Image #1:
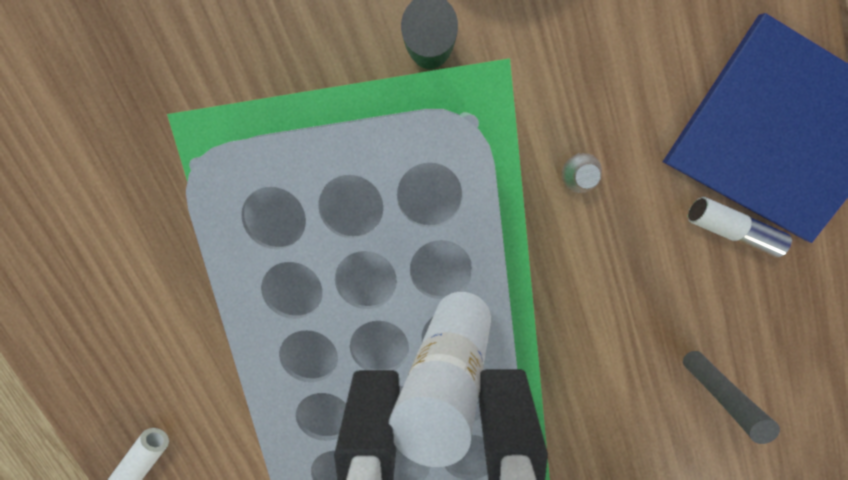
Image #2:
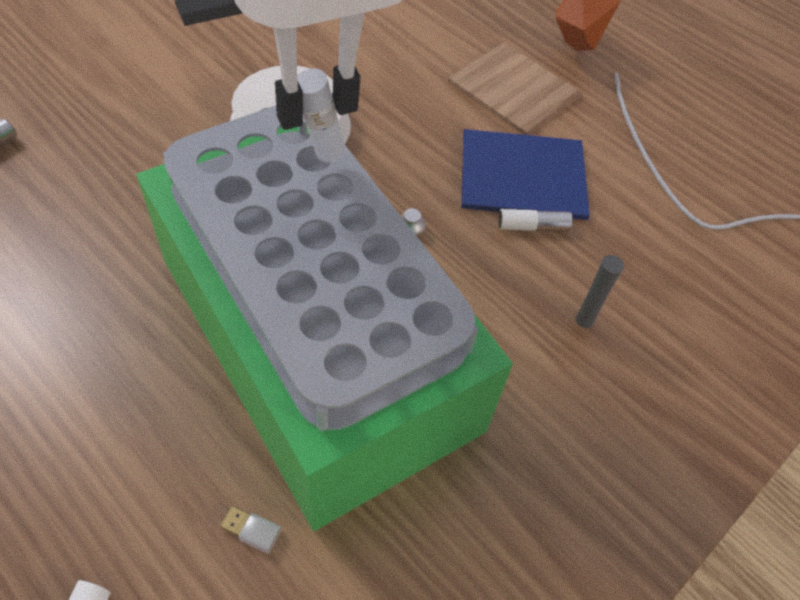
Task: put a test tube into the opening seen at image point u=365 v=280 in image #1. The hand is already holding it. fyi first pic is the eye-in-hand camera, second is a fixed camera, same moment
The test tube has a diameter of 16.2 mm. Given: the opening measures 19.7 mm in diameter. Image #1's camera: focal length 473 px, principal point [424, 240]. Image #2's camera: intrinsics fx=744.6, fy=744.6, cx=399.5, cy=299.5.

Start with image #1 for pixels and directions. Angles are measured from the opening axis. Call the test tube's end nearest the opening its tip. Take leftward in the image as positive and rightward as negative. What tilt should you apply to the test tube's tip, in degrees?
11°

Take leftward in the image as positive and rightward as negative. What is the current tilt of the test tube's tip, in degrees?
-11°

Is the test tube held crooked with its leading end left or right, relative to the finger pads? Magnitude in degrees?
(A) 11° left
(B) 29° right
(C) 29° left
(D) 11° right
D

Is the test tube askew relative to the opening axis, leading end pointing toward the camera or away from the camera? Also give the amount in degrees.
toward, 2°

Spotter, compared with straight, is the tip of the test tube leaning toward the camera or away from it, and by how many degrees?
Toward the camera, 2°

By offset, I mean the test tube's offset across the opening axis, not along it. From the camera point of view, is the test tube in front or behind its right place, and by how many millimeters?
Behind, 3 mm

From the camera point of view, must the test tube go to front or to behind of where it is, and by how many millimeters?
To front, 3 mm

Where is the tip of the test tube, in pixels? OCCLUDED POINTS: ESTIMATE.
[463, 315]

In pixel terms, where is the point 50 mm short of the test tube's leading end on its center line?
[430, 429]

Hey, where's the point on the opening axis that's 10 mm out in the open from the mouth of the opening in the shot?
[361, 293]

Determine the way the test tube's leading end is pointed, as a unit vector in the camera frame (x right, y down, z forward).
[0.21, -0.29, 0.93]

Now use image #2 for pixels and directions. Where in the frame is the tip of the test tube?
[331, 151]

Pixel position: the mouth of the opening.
[274, 173]

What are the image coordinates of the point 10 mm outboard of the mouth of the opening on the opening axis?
[273, 160]

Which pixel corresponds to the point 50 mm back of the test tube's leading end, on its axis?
[310, 82]

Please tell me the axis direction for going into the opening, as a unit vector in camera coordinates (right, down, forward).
[-0.06, 0.56, 0.83]

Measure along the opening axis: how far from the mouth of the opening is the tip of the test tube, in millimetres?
12 mm

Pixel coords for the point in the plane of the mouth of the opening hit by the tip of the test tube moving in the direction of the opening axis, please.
[331, 167]

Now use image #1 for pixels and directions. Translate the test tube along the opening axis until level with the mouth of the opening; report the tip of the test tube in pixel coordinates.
[461, 298]

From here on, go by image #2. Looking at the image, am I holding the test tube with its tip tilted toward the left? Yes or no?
No

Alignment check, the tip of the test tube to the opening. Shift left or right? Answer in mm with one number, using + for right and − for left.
-31

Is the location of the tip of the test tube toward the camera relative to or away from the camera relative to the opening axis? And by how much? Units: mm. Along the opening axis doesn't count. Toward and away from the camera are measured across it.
away, 3 mm

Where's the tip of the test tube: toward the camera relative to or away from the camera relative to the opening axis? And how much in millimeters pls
away, 3 mm
